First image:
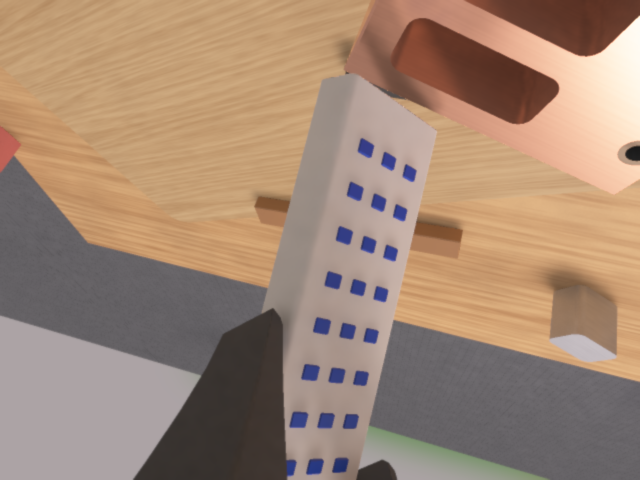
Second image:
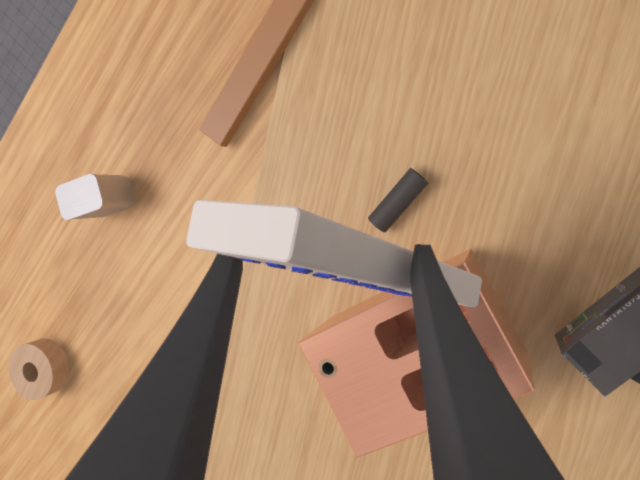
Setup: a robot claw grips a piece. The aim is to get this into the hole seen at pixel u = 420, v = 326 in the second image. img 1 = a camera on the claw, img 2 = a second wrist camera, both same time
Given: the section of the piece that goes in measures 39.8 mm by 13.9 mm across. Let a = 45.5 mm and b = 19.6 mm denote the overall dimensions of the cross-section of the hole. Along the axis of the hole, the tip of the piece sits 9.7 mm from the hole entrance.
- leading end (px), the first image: (382, 106)
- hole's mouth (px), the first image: (472, 74)
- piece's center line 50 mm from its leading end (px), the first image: (341, 273)
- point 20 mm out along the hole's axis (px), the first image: (461, 126)
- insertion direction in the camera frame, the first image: [0.29, -0.83, 0.48]
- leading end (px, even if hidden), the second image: (437, 285)
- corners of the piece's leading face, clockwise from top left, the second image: (402, 266), (481, 277), (476, 306), (398, 292)
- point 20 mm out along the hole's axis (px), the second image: (414, 337)
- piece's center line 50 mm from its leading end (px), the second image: (385, 270)
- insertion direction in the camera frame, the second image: [0.33, -0.09, 0.94]
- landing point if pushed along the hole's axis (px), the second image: (440, 282)
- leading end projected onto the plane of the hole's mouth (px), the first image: (390, 83)
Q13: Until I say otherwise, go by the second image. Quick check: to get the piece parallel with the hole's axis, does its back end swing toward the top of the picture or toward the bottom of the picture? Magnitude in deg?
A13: down, 14.9°
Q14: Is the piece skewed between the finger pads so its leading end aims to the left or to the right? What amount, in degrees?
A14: right, 35.7°
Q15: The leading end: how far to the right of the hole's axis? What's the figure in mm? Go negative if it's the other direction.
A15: 9
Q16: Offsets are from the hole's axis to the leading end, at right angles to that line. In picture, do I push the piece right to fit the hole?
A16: No
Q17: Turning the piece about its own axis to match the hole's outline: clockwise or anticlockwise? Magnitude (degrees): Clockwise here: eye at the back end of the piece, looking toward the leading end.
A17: anticlockwise, 33.7°
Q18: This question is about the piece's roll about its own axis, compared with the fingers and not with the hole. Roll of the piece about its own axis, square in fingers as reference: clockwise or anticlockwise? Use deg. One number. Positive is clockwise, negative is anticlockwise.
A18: 10.3
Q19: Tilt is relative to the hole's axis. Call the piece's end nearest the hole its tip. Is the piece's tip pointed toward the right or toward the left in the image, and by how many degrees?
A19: Toward the right, 17.6°
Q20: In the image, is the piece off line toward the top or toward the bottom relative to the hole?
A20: Toward the top
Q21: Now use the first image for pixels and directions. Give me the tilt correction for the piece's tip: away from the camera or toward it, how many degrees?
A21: Away from the camera, 23.3°
